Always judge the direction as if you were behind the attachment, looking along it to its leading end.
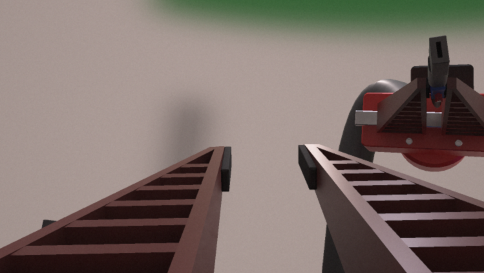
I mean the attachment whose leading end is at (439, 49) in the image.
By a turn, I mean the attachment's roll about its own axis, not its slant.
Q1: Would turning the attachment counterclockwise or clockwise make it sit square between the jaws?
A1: counterclockwise
